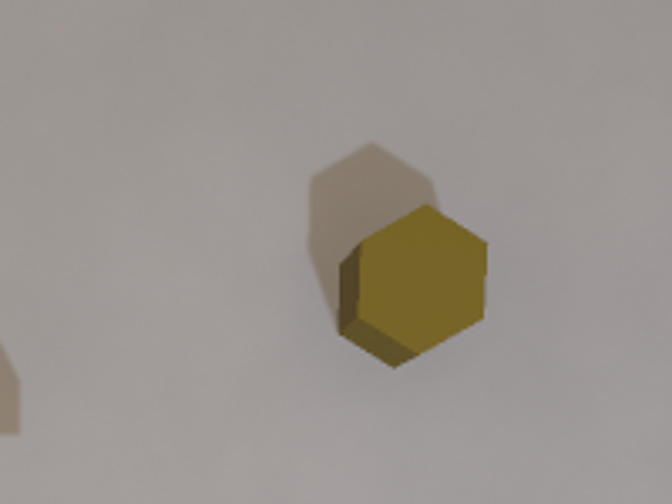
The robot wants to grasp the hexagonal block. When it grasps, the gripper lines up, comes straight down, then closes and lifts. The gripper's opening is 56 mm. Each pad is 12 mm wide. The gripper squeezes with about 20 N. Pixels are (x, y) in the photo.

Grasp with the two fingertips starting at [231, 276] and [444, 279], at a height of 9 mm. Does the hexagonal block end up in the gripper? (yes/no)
no
